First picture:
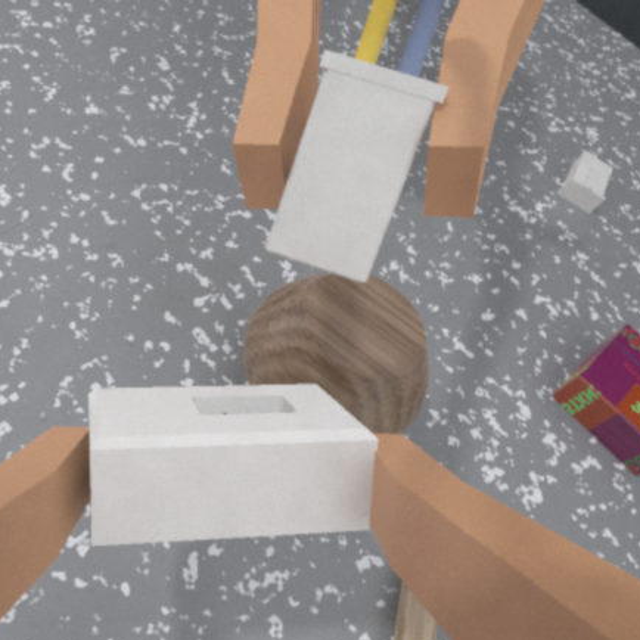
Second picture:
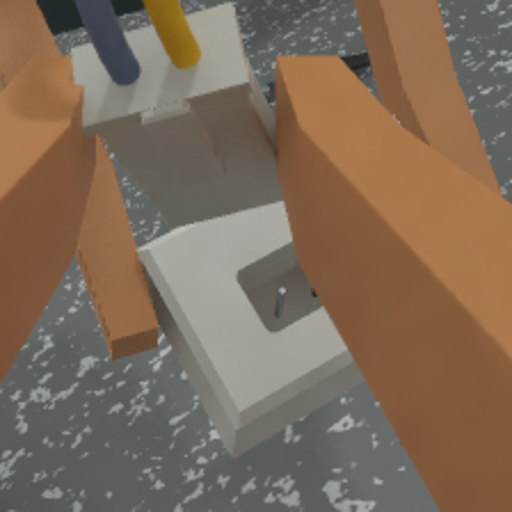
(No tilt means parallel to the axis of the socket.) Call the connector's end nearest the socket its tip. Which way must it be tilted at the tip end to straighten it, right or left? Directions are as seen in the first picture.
right

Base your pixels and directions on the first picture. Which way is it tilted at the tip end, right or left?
left

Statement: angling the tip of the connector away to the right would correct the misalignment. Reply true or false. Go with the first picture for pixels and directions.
true

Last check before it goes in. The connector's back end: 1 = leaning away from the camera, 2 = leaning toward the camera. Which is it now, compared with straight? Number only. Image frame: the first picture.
2

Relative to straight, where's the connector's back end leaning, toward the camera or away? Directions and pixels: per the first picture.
It's leaning toward the camera.

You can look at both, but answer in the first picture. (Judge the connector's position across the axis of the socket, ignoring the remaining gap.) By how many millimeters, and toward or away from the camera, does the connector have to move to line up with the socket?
4.2 mm away from the camera.

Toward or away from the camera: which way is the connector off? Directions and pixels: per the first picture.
Toward the camera

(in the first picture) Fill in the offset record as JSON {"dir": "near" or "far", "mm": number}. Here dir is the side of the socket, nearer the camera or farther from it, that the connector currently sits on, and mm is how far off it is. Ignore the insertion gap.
{"dir": "near", "mm": 4.2}

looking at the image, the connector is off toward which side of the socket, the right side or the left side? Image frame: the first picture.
the right side

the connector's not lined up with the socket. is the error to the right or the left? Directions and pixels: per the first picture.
to the right

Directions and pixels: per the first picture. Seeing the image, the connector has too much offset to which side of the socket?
The right
